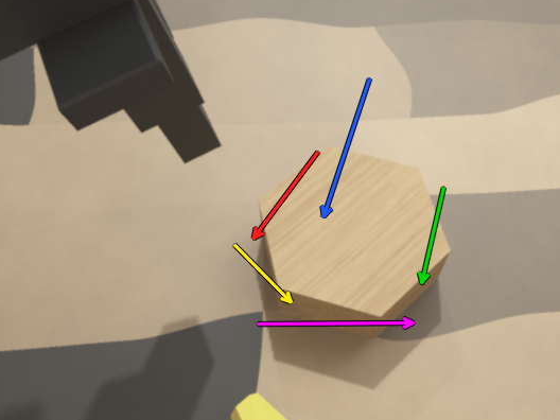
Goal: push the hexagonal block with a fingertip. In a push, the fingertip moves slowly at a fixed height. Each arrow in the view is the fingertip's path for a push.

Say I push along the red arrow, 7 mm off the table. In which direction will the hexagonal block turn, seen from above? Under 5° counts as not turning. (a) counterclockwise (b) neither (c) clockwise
a
